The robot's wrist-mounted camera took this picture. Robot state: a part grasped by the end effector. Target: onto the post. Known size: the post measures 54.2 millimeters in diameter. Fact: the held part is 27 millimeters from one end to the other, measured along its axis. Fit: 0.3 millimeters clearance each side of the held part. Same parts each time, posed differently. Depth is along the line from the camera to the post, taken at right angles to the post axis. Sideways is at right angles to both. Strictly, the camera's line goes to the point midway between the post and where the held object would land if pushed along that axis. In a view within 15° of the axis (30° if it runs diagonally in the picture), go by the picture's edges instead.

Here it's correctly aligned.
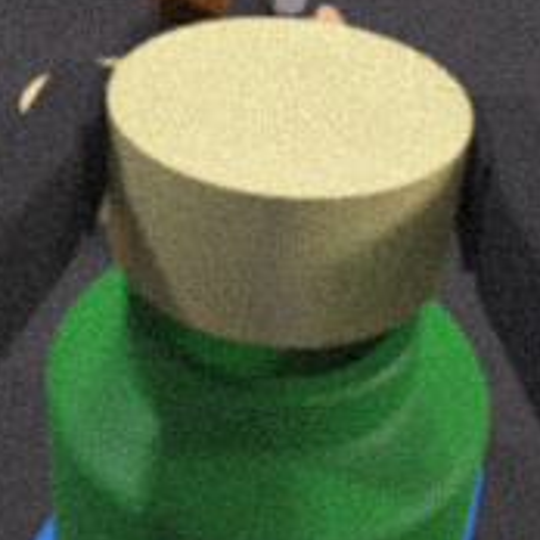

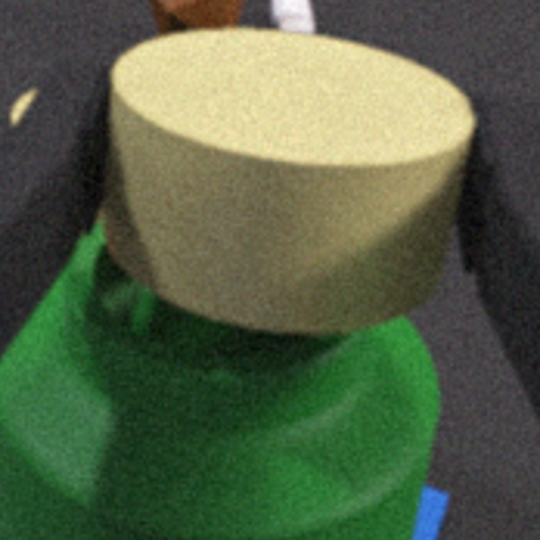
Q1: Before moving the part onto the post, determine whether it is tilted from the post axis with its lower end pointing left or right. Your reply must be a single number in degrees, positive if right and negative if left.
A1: -1
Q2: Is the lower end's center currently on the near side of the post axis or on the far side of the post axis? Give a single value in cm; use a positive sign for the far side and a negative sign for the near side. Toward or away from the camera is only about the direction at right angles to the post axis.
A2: -0.03
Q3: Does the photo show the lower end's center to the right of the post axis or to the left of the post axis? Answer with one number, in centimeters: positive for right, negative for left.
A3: 0.85
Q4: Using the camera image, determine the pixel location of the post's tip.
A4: (219, 272)
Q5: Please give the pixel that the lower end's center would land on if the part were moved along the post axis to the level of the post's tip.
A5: (267, 278)

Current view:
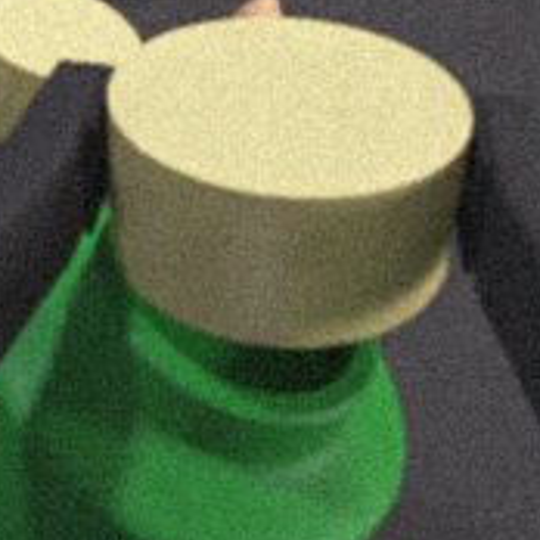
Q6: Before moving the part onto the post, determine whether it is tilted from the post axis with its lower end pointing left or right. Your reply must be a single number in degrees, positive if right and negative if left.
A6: 20
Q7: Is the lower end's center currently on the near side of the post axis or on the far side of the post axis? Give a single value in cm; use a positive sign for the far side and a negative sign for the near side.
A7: 0.40
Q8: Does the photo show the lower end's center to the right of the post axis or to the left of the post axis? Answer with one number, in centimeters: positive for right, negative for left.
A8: 0.00
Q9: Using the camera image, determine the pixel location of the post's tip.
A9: (242, 289)
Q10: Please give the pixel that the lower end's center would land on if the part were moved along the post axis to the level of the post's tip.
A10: (249, 277)

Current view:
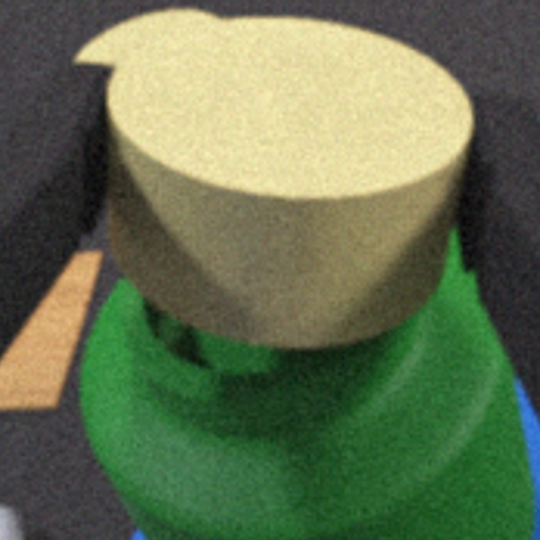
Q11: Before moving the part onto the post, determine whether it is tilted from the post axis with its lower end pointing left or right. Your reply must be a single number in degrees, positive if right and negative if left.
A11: -19
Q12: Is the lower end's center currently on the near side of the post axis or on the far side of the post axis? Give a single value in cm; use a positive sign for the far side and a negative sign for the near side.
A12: -0.21
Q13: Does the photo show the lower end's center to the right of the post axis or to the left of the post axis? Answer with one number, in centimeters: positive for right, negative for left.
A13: 0.53
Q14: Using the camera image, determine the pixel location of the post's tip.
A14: (258, 270)
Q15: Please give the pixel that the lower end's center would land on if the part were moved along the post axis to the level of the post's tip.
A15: (289, 268)

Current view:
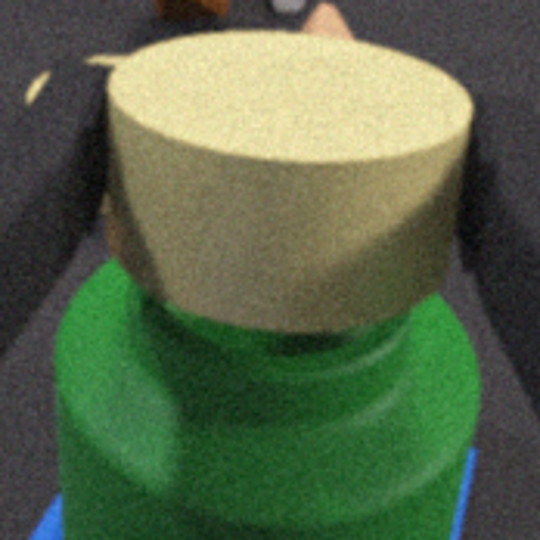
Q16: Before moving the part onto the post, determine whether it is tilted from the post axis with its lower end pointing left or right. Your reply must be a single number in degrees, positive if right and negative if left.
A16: 1
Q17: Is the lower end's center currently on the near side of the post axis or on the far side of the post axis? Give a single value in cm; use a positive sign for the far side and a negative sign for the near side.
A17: -1.01
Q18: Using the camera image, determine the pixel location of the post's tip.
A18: (271, 272)
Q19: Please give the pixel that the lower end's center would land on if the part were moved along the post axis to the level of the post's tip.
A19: (270, 308)
